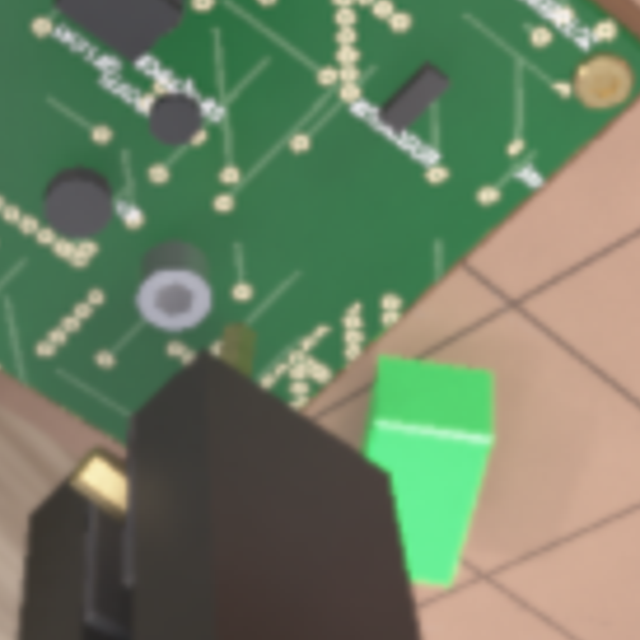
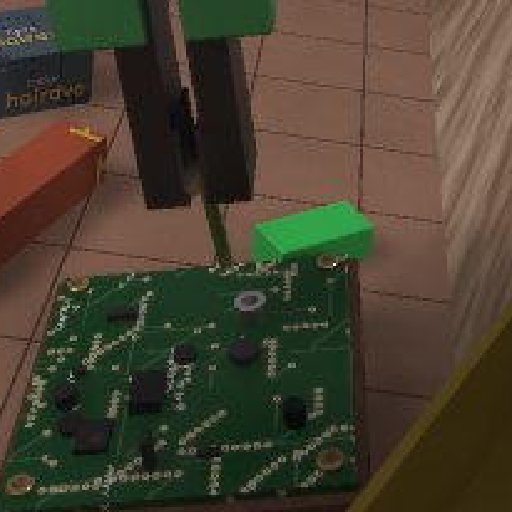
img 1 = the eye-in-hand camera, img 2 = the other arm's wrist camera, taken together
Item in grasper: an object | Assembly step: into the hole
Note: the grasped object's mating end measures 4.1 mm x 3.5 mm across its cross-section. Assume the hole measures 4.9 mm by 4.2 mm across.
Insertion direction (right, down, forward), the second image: [0.10, 0.89, 0.45]
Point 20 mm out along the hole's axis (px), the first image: [176, 413]
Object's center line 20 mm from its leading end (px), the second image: [212, 209]
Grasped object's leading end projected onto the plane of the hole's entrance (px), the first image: [235, 294]
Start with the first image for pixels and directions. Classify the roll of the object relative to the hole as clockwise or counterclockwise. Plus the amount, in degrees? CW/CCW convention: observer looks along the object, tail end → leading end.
Hard to tell from this view: probably between 17.0° clockwise and 21.0° counterclockwise. I'd look again from closer, or from another side.
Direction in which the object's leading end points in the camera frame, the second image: [0.13, 0.79, 0.60]
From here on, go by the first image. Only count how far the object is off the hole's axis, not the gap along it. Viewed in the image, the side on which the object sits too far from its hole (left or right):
Right
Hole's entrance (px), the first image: [174, 299]
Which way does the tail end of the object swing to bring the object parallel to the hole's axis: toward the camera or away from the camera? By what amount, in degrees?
Can't tell exactly from this view: somewhere between 9.0° toward and 21.0° away. A closer look or another angle would help.
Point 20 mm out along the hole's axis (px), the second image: [239, 235]
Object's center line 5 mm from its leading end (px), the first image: [235, 359]
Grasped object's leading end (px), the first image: [238, 336]
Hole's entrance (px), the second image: [249, 300]
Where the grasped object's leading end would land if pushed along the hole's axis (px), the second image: [231, 290]
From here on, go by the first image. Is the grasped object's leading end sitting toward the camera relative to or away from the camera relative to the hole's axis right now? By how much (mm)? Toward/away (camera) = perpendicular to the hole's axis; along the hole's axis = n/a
Toward, 0.4 mm
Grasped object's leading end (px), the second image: [227, 265]
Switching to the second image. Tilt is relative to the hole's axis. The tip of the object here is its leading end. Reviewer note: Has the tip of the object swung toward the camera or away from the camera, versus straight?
The tip has swung 9.9° away from the camera.
